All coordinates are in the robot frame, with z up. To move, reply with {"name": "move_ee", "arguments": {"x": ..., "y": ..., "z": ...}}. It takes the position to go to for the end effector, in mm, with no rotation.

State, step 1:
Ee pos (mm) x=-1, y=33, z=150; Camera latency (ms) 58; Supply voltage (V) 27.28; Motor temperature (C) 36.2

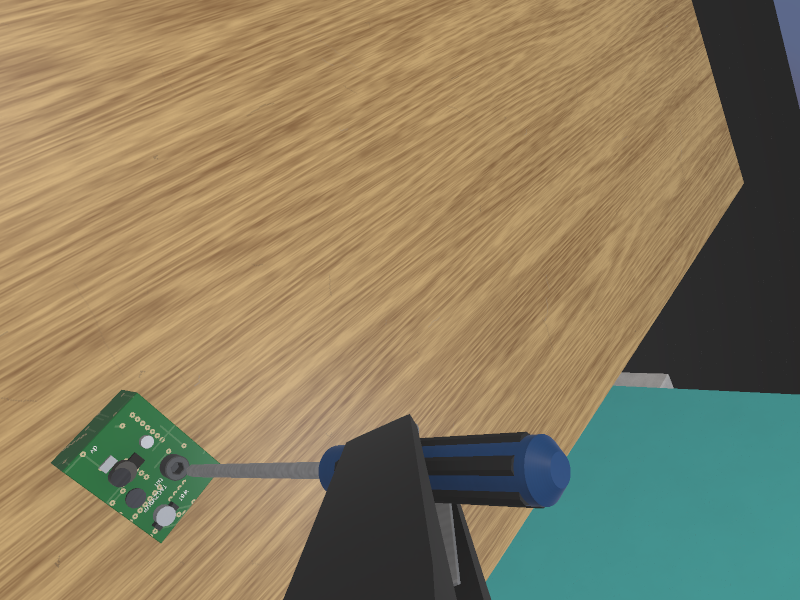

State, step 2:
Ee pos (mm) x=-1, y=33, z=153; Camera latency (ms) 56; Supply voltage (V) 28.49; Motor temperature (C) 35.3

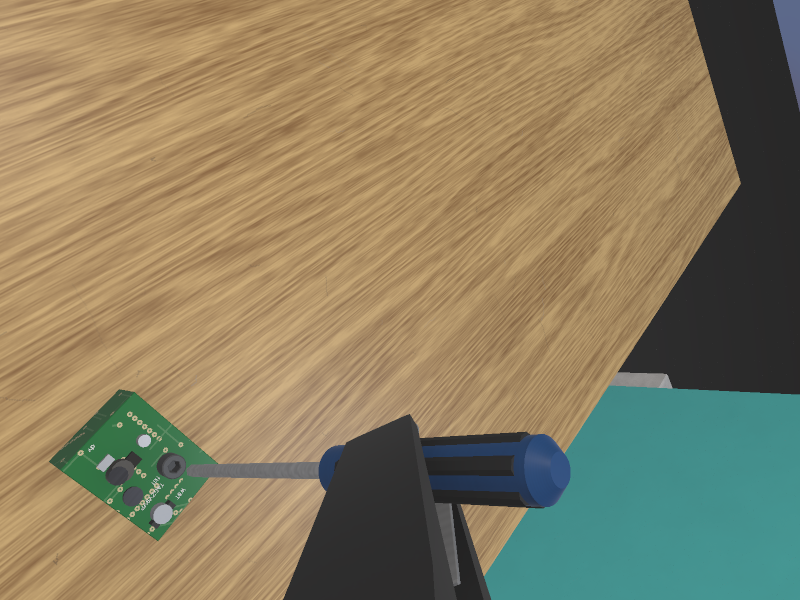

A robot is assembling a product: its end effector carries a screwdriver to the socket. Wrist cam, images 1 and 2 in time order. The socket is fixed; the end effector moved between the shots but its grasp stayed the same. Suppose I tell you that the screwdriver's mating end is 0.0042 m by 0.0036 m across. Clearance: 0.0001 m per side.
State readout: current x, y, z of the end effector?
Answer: x=-1, y=33, z=153

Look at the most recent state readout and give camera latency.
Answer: 56 ms

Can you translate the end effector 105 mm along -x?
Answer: {"name": "move_ee", "arguments": {"x": -106, "y": 33, "z": 153}}

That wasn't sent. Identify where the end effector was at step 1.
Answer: x=-1, y=33, z=150
